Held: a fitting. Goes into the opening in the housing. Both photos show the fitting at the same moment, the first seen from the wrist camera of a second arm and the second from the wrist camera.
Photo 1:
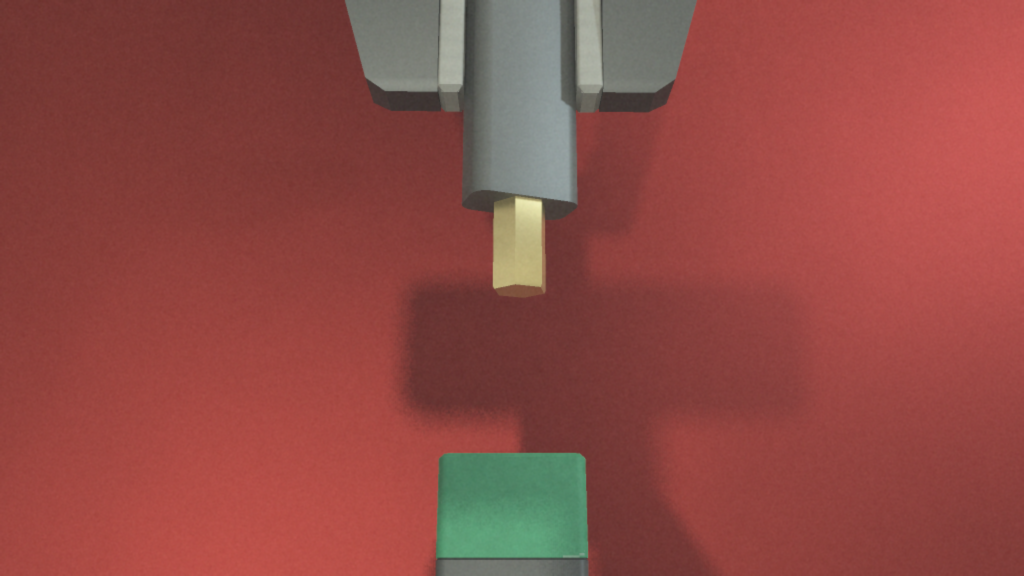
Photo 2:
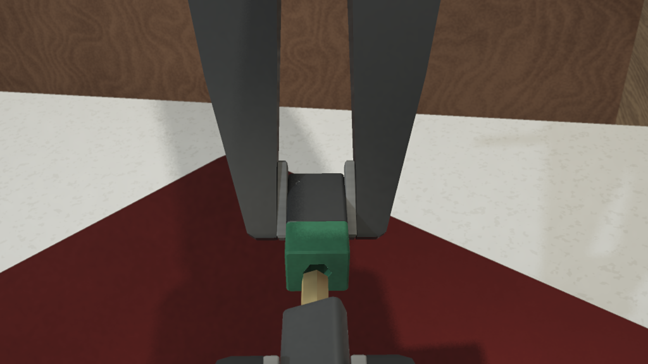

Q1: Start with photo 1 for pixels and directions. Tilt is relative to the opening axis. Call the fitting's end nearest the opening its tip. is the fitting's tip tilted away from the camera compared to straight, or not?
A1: yes

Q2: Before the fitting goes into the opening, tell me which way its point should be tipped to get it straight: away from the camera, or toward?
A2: Toward

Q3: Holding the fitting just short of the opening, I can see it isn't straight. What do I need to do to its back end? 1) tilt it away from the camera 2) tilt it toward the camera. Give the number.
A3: 1

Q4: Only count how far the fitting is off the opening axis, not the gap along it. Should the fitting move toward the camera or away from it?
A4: away

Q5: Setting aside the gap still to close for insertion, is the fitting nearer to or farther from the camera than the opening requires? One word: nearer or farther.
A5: nearer

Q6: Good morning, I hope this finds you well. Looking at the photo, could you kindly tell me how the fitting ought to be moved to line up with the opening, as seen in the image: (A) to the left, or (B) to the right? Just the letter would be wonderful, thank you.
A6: A

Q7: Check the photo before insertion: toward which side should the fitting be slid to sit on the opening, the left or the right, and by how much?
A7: The left, 0.7 mm
